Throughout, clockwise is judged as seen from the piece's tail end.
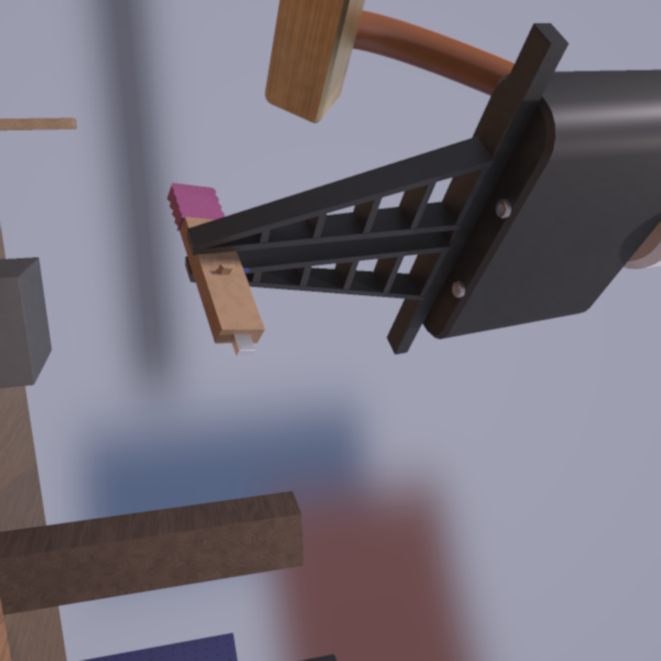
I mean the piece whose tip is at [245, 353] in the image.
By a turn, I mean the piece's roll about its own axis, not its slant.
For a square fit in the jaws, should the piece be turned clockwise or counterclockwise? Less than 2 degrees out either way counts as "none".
Clockwise
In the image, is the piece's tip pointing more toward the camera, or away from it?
Toward
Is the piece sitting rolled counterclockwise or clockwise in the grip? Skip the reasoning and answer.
Counterclockwise
